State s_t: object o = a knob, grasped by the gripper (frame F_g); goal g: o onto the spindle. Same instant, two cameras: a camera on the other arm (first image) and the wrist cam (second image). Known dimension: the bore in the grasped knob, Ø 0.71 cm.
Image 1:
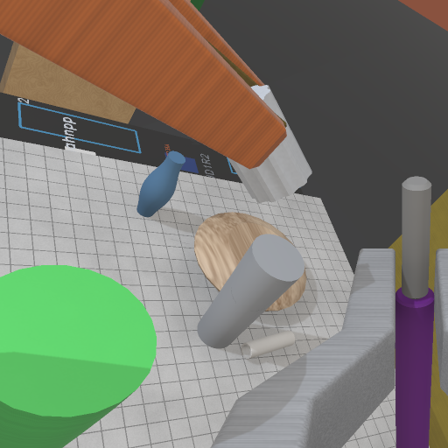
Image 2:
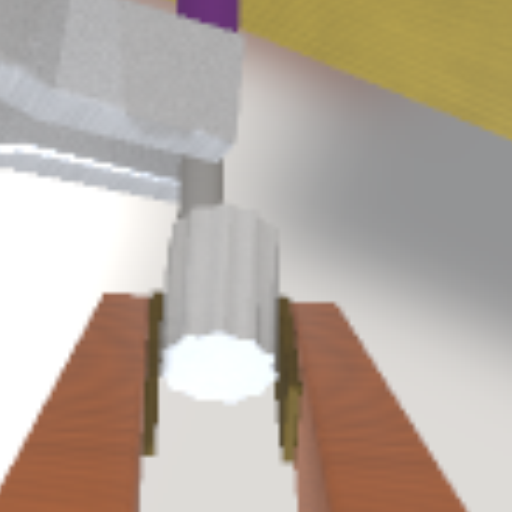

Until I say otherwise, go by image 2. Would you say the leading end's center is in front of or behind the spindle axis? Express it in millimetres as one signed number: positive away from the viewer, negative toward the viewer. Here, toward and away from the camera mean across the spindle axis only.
-30.0
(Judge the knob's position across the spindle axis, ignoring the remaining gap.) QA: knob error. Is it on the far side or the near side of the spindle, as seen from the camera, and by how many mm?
Near side, 30.0 mm
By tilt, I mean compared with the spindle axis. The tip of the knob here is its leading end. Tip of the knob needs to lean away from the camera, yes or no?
No
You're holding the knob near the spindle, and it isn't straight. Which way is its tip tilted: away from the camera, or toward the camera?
away
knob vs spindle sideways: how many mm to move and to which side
3.5 mm, left
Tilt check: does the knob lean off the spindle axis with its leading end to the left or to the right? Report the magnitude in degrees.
right, 1°
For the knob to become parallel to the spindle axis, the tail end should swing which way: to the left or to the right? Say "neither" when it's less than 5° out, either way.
neither
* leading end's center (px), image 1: (281, 182)
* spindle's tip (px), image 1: (416, 180)
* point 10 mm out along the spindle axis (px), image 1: (417, 138)
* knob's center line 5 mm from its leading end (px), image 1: (271, 163)
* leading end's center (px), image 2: (224, 239)
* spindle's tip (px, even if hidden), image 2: (197, 290)
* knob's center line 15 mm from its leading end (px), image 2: (219, 337)
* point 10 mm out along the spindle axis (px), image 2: (194, 357)
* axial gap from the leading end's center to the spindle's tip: 2.5 mm
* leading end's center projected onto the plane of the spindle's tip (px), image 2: (224, 221)
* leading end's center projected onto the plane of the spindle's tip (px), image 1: (283, 193)
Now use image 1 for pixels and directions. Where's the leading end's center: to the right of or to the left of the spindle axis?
left
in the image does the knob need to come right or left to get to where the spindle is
right
